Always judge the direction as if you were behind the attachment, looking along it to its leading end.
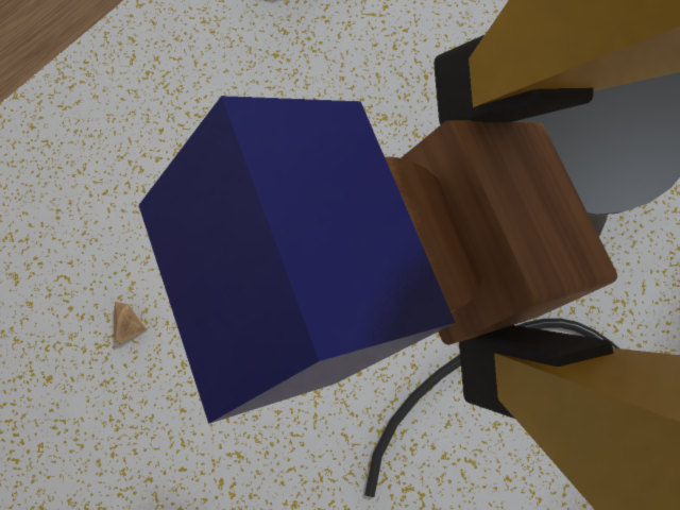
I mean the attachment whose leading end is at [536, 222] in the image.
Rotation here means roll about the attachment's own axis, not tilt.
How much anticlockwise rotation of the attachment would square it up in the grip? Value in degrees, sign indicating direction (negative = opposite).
-24

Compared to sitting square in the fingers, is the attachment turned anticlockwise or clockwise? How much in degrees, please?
anticlockwise, 24 degrees

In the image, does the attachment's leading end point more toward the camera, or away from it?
away
